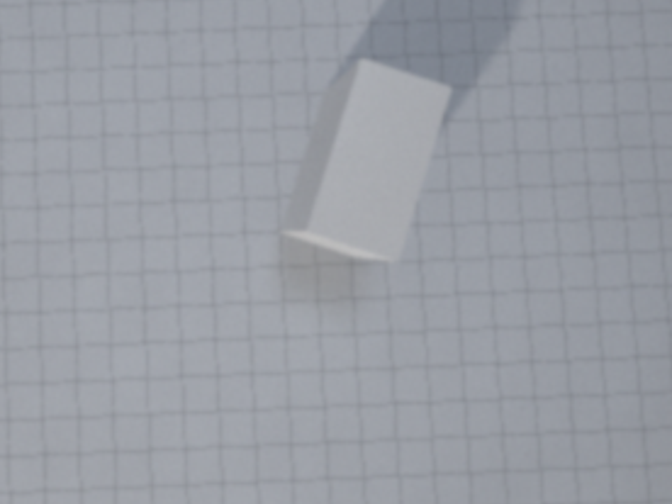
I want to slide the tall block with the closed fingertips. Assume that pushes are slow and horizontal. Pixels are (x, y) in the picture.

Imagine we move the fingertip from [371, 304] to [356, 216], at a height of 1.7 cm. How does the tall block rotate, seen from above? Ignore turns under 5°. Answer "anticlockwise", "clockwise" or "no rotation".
no rotation
